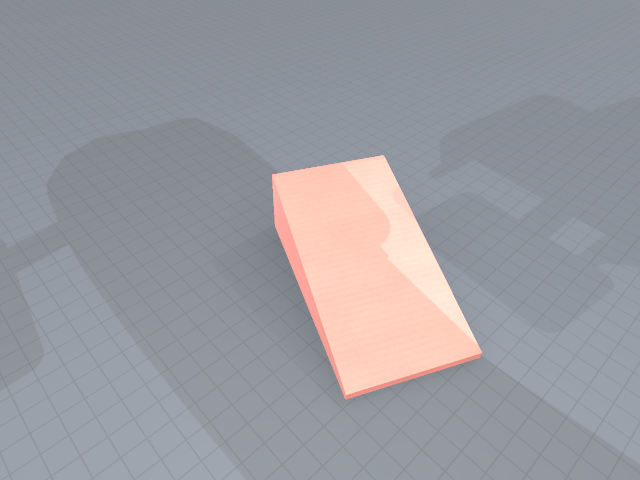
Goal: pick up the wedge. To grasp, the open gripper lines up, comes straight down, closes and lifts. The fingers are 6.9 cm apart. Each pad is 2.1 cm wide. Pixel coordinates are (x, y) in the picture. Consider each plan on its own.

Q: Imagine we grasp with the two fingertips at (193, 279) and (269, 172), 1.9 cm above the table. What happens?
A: A finger catches its edge, and pushes it aside.

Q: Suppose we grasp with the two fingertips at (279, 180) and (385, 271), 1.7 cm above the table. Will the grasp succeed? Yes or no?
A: No
